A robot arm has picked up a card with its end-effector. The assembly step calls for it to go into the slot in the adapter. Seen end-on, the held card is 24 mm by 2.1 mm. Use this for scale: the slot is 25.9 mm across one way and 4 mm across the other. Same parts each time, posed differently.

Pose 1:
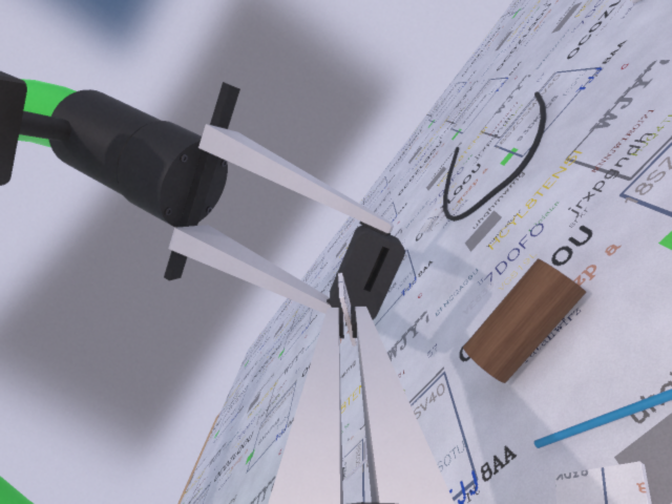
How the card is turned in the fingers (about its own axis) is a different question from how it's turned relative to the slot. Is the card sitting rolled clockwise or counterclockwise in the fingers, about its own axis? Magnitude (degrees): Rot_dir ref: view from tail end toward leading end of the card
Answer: counterclockwise, 11°
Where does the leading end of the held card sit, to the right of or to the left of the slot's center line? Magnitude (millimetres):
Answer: left, 18.0 mm
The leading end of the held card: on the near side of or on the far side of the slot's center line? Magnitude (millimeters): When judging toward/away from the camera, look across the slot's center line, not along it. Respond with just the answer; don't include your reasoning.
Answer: far side, 6.3 mm
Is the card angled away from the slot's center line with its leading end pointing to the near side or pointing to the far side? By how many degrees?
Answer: 0°

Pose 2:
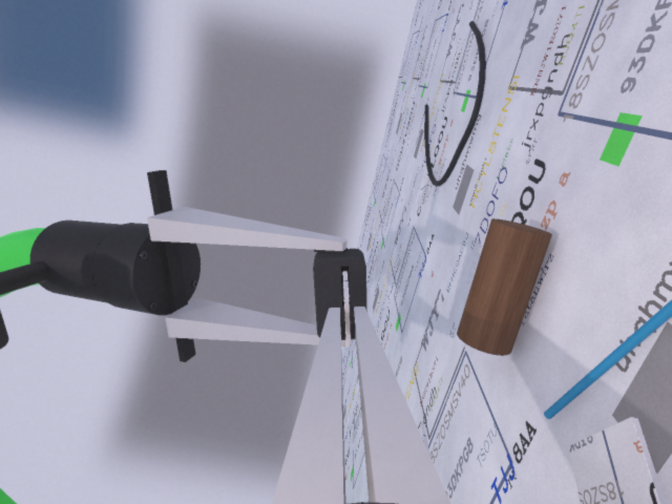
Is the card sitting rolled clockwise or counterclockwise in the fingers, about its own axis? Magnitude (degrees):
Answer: 0°
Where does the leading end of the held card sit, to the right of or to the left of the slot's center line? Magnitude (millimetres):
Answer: 0.0 mm
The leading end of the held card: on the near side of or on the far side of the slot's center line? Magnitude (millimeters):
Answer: 0.0 mm
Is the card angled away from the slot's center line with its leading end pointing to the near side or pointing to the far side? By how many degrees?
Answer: 0°

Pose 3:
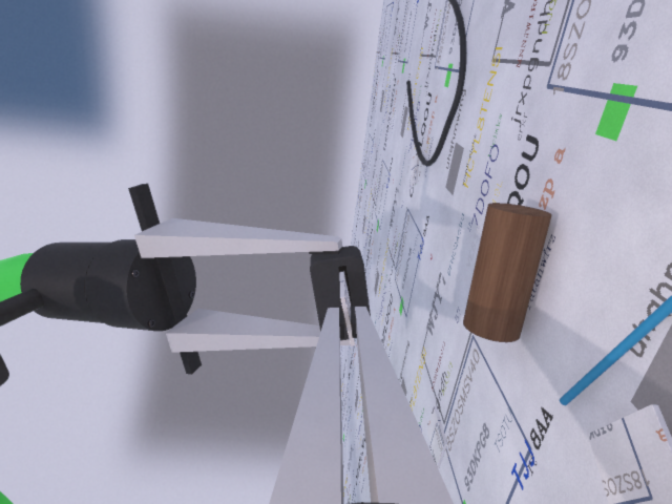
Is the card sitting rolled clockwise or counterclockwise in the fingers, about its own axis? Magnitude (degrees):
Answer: counterclockwise, 9°
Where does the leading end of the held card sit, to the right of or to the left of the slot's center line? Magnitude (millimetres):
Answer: 0.0 mm
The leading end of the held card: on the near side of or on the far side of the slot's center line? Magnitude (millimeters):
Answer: far side, 2.1 mm
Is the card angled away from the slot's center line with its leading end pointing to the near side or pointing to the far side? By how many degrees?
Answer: far side, 3°

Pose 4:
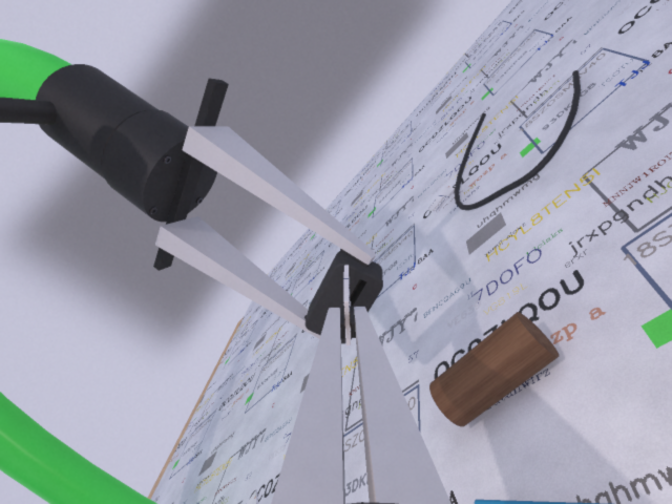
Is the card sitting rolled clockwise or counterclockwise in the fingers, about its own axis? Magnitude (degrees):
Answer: 0°
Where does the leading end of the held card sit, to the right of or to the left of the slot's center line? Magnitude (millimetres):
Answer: left, 3.3 mm
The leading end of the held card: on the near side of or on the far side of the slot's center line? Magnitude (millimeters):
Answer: near side, 9.8 mm
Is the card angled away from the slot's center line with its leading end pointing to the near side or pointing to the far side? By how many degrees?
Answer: 0°

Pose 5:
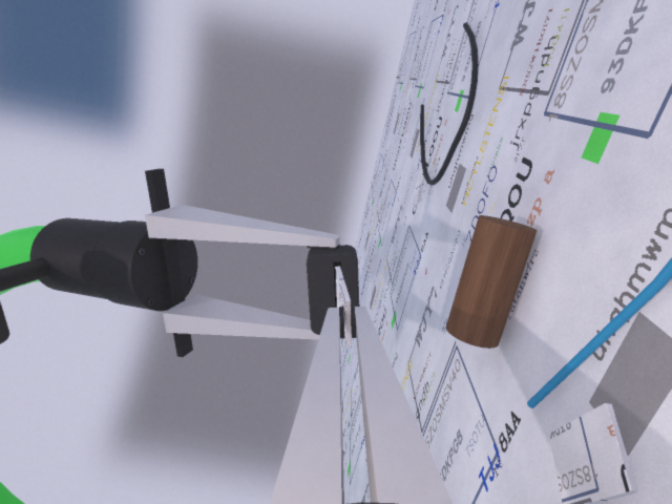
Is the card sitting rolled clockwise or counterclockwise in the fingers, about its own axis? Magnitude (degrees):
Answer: clockwise, 1°
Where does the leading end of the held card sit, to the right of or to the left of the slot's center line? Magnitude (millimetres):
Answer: right, 0.1 mm
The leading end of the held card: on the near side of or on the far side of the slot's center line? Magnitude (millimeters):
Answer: near side, 3.4 mm
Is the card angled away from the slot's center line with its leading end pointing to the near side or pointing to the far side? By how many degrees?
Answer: near side, 8°

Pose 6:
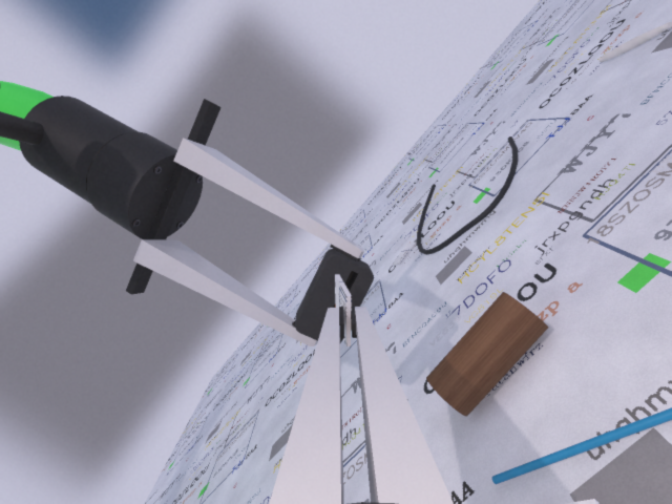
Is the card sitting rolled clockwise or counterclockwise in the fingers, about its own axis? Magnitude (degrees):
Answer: clockwise, 2°
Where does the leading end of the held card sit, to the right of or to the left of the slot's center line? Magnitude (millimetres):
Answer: left, 3.8 mm
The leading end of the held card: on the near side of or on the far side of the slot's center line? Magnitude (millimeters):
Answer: near side, 1.0 mm
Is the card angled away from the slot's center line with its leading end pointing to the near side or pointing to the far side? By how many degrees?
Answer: near side, 3°
